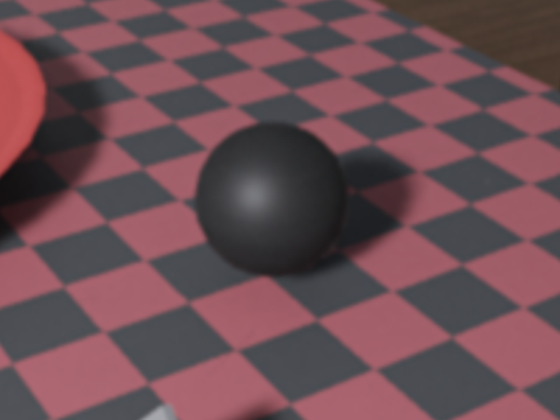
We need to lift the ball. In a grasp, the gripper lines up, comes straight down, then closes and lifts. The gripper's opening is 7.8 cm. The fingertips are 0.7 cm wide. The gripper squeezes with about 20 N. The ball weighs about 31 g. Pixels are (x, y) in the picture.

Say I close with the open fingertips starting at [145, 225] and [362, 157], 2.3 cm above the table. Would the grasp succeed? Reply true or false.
true
